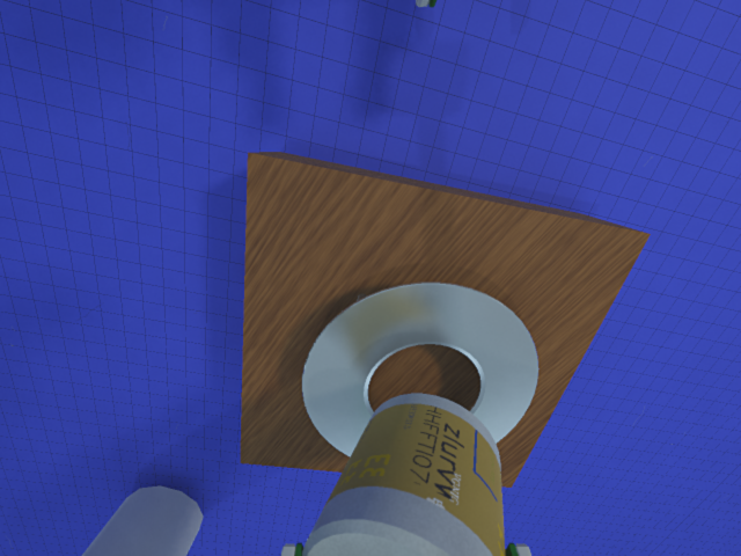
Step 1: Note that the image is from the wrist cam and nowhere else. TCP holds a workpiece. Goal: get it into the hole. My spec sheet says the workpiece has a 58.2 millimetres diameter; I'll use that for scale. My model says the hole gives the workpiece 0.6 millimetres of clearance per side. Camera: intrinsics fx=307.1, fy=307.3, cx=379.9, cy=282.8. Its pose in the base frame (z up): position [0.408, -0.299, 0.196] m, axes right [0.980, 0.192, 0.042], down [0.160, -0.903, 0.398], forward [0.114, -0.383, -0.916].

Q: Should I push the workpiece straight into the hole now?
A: Not yet. Swing the workpiece's tail end 19° to the right and 12° further from the camera, pivoting on its leading end. Move the workpiece 4 mm to the right and 5 mm nearer to the camera. Then guide it straight in.

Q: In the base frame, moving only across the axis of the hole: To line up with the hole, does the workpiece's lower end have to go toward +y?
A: Yes

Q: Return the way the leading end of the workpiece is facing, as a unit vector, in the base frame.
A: [0.37, -0.06, -0.93]

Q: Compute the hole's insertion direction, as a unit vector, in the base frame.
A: [0.00, 0.00, -1.00]

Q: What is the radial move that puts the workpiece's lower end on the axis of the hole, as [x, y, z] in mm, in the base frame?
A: [1.2, 6.0, 0.0]

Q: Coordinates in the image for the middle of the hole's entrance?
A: (424, 393)

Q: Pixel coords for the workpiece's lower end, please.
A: (429, 448)

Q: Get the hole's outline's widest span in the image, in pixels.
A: 115 px

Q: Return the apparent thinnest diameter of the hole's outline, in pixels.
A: 88 px

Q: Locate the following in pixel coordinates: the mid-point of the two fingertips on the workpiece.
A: (404, 552)

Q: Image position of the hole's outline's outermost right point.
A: (481, 381)

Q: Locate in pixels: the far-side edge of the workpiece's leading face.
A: (437, 498)

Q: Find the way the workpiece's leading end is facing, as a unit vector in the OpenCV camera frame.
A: [0.32, -0.26, 0.91]

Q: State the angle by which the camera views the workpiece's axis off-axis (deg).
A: 44°

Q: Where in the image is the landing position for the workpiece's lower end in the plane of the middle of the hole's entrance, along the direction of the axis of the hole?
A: (419, 401)
